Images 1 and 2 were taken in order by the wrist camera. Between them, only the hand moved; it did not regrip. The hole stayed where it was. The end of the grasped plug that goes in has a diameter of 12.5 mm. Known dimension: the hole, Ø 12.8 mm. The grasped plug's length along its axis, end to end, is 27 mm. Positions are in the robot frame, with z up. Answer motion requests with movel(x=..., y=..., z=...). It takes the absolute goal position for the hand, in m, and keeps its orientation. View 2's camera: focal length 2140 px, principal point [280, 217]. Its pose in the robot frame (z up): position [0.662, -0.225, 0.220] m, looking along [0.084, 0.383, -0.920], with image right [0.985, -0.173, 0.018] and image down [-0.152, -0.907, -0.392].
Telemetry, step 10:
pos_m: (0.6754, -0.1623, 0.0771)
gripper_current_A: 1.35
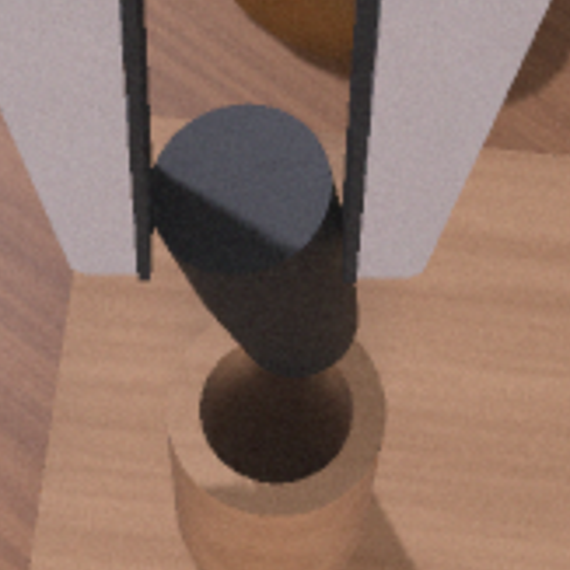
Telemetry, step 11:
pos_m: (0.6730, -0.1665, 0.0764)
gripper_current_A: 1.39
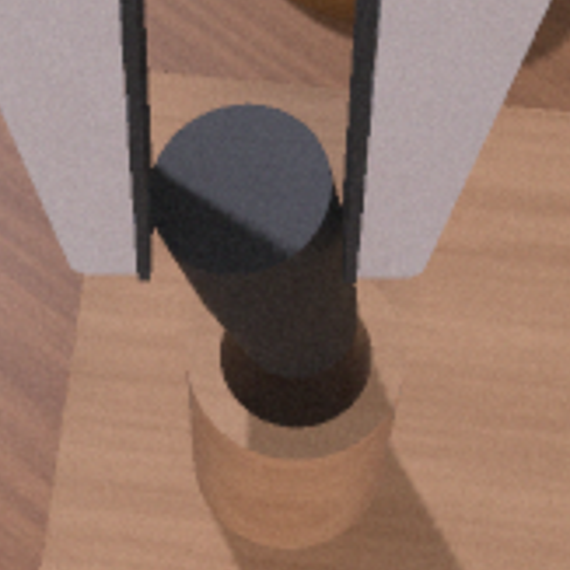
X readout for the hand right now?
0.6730 m
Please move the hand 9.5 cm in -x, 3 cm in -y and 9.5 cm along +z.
movel(x=0.5780, y=-0.1965, z=0.1714)
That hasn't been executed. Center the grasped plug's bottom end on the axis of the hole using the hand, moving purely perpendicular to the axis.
movel(x=0.6727, y=-0.1679, z=0.0764)
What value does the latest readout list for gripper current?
1.39 A
